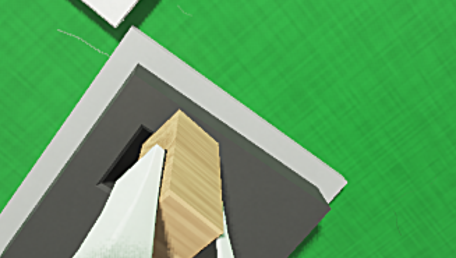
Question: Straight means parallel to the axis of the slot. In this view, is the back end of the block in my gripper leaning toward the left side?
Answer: Yes
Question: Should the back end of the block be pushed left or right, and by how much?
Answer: Right, 3°
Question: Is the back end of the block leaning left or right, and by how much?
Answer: Left, 3°
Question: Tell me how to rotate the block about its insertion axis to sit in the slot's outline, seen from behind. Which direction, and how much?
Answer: Counterclockwise, 7 degrees
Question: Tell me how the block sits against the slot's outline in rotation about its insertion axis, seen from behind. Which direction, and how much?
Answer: Clockwise, 7 degrees
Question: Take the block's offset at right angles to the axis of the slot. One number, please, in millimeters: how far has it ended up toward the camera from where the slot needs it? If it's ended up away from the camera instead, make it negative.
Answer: +15.7 mm
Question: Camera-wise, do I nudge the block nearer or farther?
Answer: farther
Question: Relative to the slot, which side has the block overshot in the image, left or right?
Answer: Right
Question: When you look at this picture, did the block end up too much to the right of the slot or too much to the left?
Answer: right
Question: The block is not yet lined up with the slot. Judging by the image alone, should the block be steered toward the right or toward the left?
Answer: Toward the left
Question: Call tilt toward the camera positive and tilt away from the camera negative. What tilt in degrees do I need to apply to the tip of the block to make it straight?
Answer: -5°
